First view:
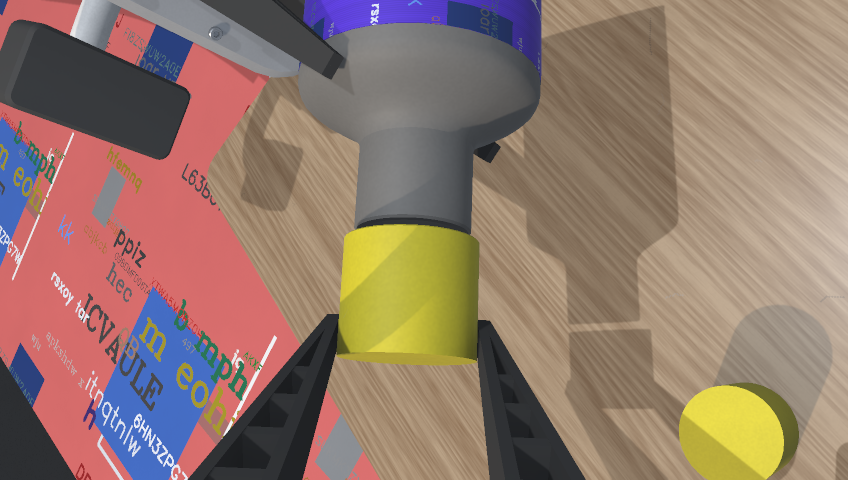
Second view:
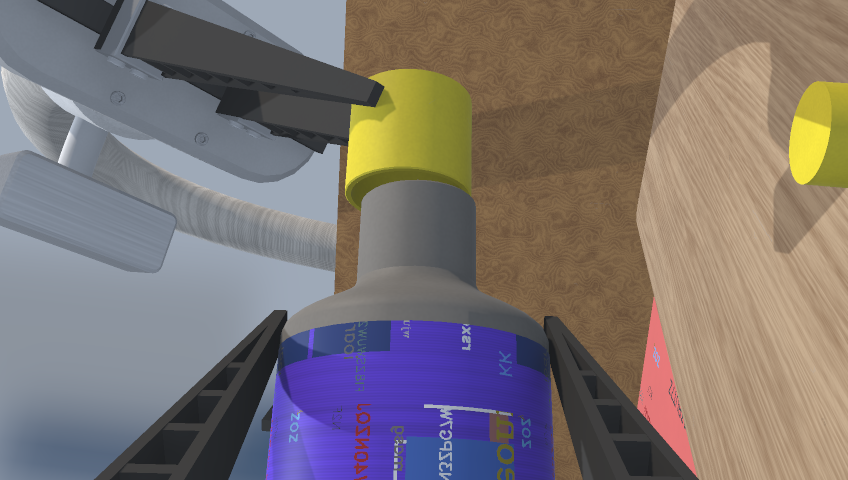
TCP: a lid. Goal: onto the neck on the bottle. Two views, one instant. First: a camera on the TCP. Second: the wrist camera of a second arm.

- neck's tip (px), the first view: (412, 232)
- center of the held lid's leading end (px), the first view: (412, 241)
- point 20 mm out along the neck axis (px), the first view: (408, 322)
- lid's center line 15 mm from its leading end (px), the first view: (408, 310)
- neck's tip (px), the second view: (418, 204)
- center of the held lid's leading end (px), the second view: (408, 197)
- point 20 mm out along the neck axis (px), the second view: (420, 128)
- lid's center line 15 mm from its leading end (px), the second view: (410, 140)
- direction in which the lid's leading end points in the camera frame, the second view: [-0.03, 0.92, -0.38]
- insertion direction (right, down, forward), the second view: [-0.02, 0.92, -0.38]
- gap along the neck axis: 2.8 mm
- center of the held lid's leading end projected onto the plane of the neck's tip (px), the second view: (407, 208)
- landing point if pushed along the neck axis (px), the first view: (412, 228)
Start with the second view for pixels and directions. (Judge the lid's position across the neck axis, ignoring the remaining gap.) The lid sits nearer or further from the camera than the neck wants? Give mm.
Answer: Further, 2.2 mm.
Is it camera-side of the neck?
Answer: No.
